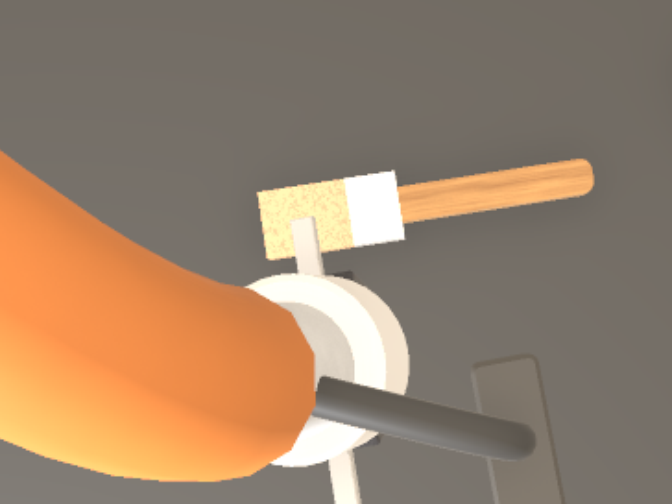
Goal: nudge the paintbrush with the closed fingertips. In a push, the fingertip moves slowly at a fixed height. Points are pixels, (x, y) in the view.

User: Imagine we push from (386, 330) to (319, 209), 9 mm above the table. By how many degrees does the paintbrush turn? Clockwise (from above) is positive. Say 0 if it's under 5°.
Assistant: 19
